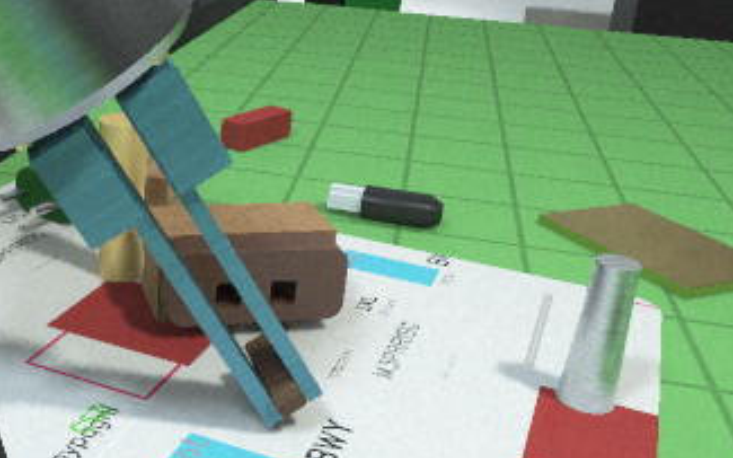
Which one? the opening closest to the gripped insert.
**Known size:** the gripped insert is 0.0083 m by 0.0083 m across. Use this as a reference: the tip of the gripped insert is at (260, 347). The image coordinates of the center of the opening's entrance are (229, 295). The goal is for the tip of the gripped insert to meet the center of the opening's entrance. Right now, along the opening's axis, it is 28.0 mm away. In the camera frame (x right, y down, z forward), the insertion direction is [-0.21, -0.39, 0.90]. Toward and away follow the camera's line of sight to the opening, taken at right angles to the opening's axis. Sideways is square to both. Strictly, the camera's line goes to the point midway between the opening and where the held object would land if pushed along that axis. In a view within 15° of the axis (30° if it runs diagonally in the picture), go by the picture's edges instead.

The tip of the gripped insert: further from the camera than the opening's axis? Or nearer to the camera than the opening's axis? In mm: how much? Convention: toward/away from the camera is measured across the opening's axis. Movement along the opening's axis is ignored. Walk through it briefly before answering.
Tip at (260, 347), opening at (229, 295)
Gap along the axis ≈ 28.0 mm
Pushed straight in, it lands at (235, 305)
Its miss has a component of 11.6 px further from the camera
Scale that way ≈ 2.67 px/mm
Offset = 11.6 / 2.67 = 4.3 mm
So: Further, 4.3 mm
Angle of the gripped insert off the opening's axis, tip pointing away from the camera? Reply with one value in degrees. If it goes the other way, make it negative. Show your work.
Tip at (260, 347)
30 mm back along its center line: (289, 401)
If it were straight, that would be at (292, 401)
The difference has a component of 1.2 px nearer to the camera
At about 3.0 px/mm, that's 1.2 / 3.0 = 0.4 mm
Its back end leans asin(0.4 / 30) = 1° that way, so its tip points further from the camera
So: 1
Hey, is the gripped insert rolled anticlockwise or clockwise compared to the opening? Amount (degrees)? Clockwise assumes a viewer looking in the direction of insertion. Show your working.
Across its tip, its midline runs from (250, 353) to (270, 341)
Matched to the opening, that would run from (248, 347) to (271, 346)
So it's rolled about 33° anticlockwise
So: Anticlockwise, 33°
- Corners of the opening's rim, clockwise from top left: (216, 283), (243, 282), (241, 307), (214, 308)
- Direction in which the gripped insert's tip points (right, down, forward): [-0.19, -0.39, 0.90]
